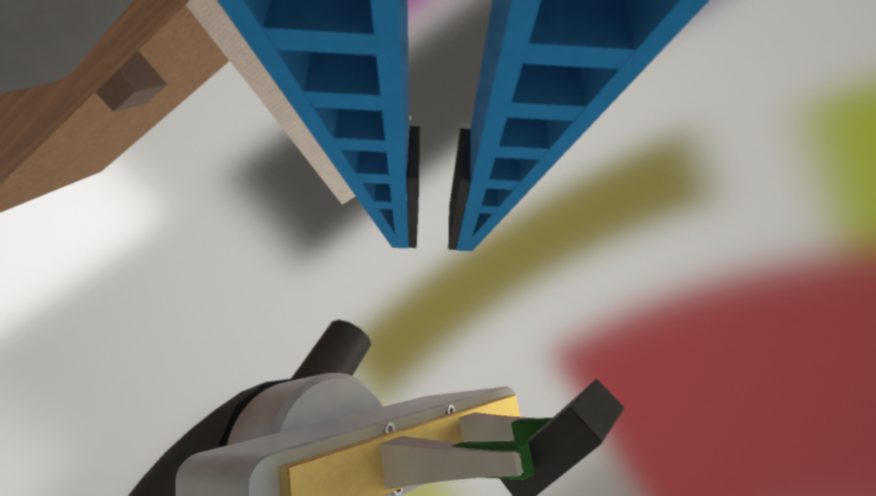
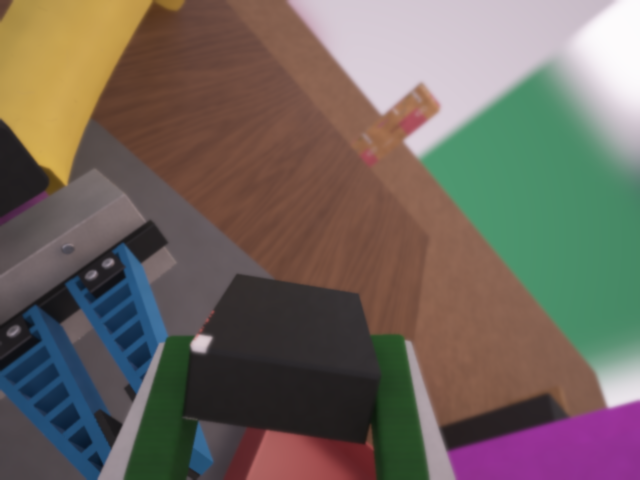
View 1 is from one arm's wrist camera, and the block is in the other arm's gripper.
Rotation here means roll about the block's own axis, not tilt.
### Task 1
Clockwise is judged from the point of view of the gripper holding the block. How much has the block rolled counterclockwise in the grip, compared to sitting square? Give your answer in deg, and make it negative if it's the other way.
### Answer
-10

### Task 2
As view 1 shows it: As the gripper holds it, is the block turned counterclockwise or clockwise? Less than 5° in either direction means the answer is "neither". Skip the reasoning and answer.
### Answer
counterclockwise

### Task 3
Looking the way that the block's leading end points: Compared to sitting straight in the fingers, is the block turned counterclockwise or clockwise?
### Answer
clockwise
